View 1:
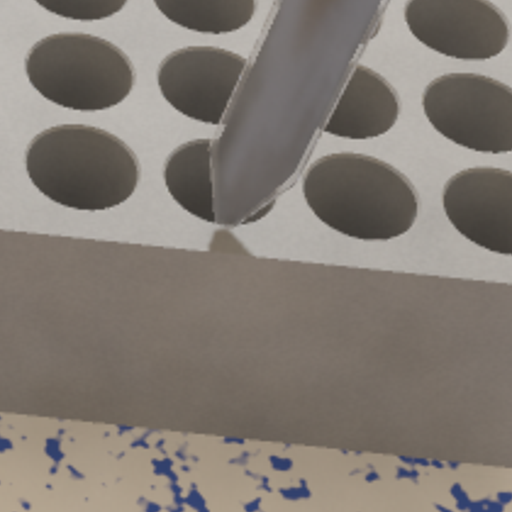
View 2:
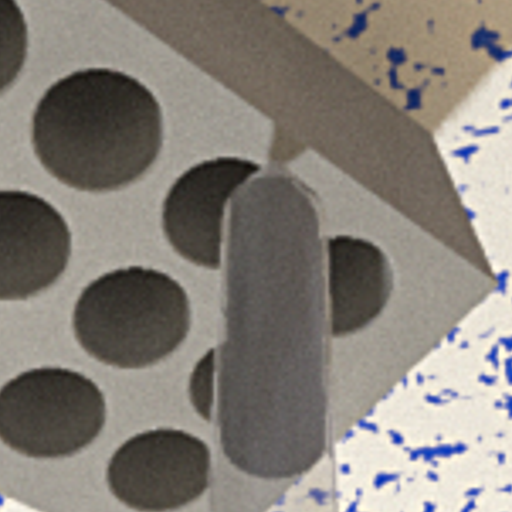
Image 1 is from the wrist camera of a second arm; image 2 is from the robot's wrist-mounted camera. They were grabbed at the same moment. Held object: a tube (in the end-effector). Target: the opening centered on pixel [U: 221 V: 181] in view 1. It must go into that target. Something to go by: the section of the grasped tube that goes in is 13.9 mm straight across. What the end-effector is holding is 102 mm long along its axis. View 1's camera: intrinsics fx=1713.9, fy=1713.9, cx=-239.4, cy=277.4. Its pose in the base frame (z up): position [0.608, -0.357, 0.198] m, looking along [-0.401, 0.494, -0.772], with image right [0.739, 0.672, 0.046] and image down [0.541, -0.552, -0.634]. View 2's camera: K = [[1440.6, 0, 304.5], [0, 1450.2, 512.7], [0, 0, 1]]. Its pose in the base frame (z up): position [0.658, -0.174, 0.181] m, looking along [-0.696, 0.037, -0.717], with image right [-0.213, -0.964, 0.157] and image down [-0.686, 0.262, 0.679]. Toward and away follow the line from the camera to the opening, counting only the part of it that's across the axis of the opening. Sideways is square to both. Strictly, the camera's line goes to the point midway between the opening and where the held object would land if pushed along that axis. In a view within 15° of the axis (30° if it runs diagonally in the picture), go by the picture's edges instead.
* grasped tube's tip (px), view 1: (225, 220)
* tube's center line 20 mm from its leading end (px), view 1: (273, 121)
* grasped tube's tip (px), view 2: (274, 171)
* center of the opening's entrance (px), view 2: (225, 214)
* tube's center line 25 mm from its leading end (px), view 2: (274, 276)
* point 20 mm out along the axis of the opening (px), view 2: (243, 294)
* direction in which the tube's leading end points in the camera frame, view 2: [-0.01, -0.70, 0.72]
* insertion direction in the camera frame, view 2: [-0.16, -0.68, 0.72]
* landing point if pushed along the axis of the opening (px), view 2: (273, 165)
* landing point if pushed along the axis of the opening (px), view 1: (222, 228)

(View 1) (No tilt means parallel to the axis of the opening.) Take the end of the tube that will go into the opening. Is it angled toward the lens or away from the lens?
Toward the lens

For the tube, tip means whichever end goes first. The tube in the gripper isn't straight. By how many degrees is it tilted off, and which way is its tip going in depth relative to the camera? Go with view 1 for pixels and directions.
8°, tip toward the camera

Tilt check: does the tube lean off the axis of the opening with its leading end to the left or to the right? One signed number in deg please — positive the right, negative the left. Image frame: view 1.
-4

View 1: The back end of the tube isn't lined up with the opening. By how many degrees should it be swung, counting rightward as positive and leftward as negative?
-4°

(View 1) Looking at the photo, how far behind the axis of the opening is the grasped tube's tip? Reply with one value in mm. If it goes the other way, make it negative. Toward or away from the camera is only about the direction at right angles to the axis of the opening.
-9.7

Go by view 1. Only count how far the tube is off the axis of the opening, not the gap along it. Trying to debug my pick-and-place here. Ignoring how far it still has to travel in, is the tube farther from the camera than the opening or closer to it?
Closer
